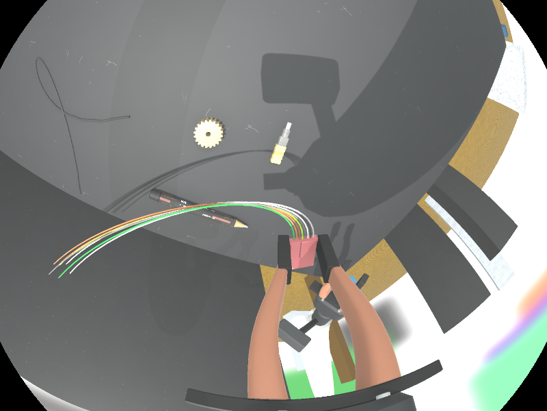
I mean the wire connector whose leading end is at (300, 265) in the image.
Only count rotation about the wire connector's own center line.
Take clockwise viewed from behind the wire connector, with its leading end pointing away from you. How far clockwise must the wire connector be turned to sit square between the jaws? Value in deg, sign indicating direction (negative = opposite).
13
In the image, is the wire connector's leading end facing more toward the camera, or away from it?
away
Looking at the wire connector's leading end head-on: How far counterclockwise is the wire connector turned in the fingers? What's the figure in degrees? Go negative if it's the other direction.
-13
